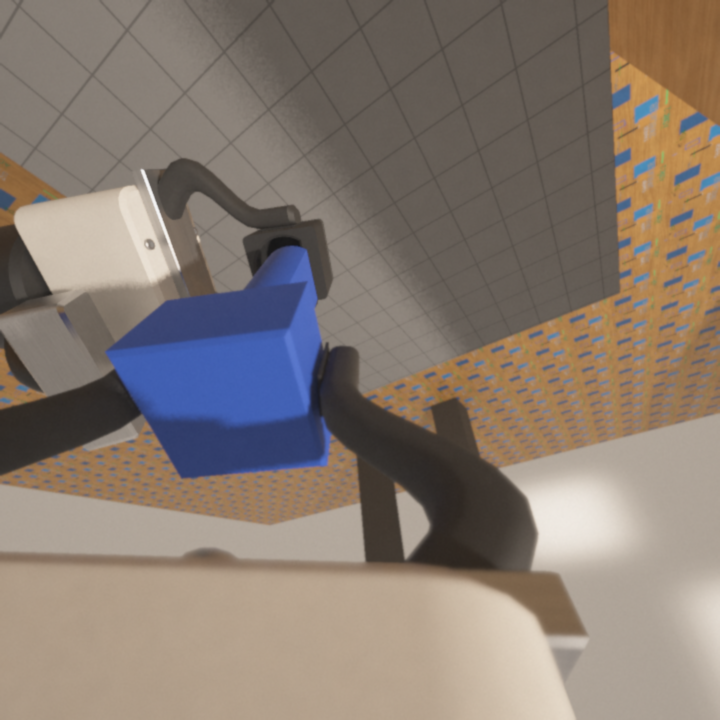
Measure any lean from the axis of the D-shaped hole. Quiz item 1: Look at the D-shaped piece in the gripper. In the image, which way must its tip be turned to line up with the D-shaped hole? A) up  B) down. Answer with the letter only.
B
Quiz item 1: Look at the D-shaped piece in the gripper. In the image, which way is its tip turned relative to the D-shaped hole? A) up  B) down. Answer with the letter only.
A
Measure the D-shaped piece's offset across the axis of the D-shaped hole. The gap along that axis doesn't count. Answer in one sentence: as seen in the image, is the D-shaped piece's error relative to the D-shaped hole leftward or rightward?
Its error is rightward.
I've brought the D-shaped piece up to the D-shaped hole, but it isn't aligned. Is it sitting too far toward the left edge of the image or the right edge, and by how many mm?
The right edge, 5.8 mm
